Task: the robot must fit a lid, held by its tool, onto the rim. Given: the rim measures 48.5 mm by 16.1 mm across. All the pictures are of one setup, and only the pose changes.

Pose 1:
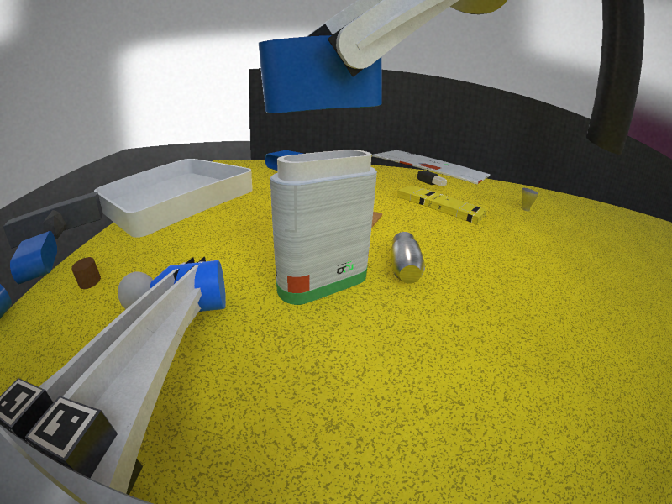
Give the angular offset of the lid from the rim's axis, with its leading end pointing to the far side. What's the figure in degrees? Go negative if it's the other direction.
+8
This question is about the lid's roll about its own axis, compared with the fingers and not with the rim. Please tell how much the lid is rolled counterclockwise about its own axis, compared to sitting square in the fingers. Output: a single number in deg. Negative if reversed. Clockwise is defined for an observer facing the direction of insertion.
-25
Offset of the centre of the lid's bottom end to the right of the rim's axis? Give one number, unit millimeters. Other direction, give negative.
-2.2

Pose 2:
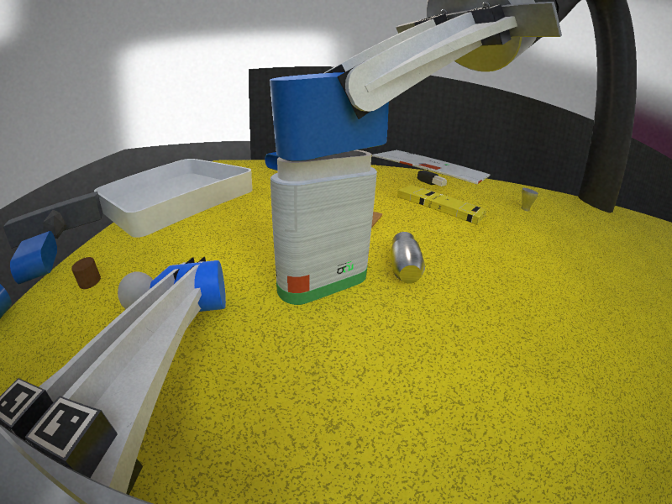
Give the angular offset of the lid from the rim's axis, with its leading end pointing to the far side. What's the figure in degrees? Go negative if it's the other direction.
+8
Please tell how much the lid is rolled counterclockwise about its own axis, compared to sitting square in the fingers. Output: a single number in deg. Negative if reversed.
-4
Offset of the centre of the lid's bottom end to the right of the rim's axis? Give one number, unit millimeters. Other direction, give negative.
+3.2

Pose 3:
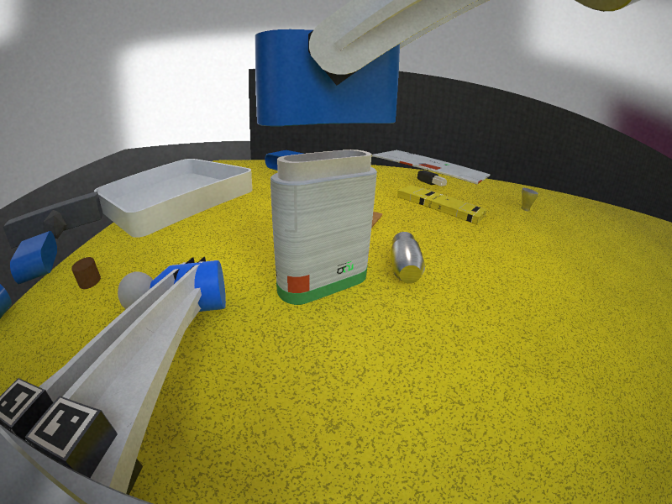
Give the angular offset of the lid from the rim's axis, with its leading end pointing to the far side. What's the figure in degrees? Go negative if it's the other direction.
+2
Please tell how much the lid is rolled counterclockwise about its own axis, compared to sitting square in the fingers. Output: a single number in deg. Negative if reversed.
+28
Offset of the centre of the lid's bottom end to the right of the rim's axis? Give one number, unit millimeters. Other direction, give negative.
+0.4

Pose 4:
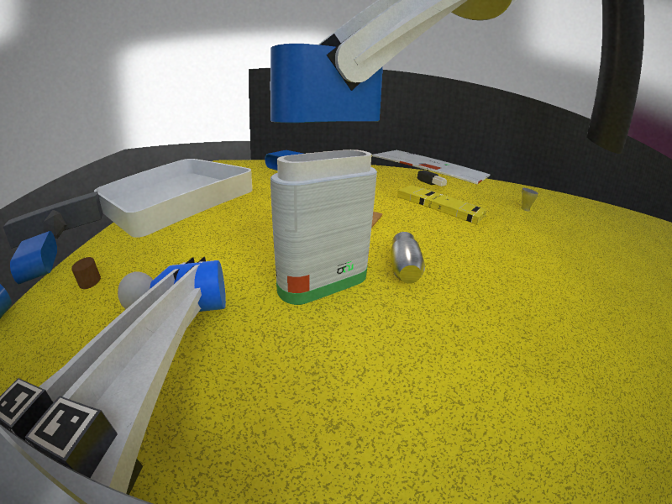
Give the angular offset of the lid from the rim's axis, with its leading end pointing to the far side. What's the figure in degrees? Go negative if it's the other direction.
0
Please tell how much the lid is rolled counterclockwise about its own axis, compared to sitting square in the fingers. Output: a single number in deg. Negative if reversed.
0
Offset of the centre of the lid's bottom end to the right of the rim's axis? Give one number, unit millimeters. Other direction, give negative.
0.0

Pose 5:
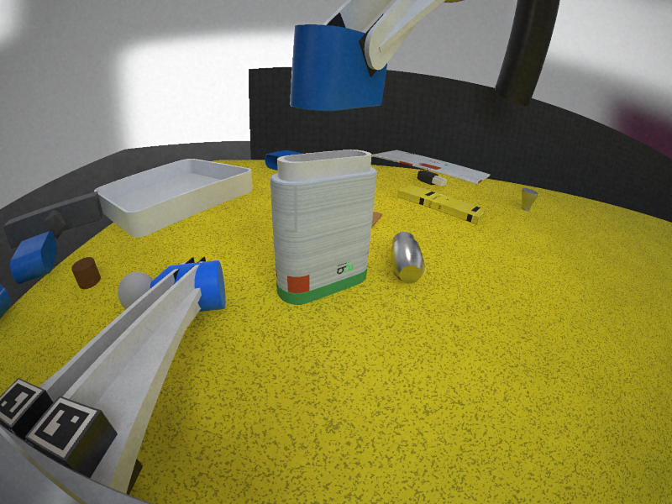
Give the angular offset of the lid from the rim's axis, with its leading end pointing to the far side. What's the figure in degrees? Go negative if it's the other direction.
+7
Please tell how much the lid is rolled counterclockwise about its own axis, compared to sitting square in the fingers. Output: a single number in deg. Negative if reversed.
-1
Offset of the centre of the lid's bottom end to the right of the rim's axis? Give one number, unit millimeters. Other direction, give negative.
+5.1

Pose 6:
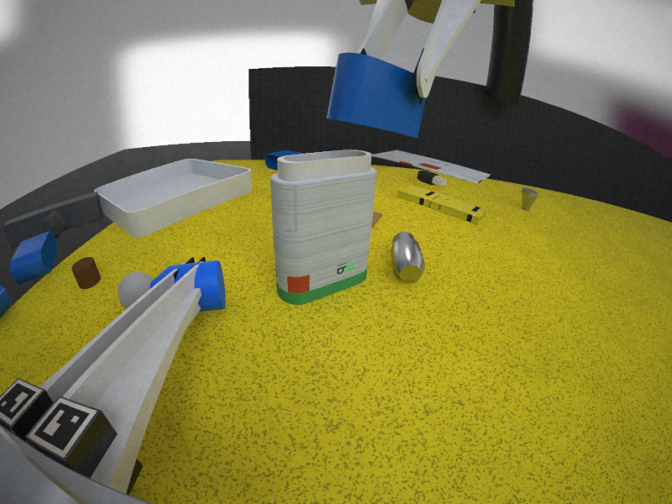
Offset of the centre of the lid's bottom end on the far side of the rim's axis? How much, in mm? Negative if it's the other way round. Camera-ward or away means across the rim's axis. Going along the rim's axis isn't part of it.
+15.8
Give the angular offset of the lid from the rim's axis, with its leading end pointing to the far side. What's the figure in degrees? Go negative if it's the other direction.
-6
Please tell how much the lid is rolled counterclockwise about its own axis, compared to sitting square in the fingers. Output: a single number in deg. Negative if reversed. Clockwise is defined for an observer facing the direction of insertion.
-27
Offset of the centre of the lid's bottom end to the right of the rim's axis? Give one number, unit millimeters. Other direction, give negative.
+22.6

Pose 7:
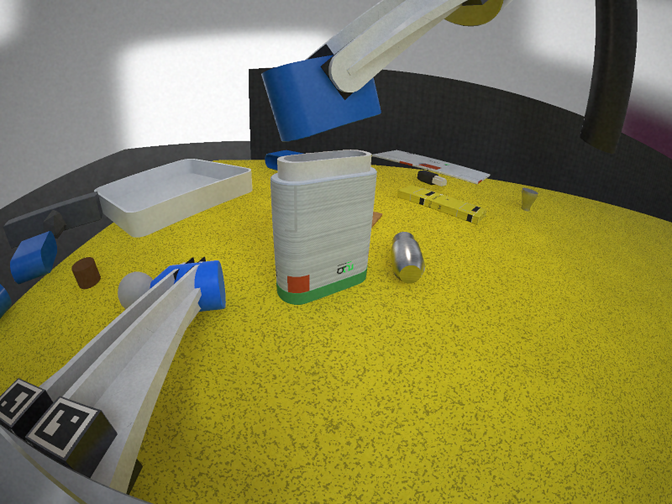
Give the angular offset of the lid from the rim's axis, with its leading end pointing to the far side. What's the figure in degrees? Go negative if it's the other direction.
+1
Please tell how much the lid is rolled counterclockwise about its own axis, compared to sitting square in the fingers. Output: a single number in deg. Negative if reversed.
+1
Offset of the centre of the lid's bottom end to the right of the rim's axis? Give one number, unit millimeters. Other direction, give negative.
+2.7

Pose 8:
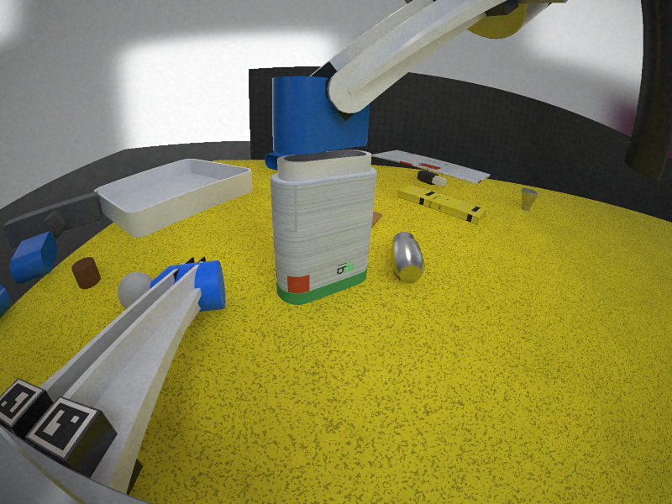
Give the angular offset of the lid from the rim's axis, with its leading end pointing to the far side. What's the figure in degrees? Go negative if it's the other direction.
0
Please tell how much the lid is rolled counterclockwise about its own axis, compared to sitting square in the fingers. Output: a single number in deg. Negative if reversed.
+24
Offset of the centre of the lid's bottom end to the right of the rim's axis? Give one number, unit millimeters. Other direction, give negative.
-1.7
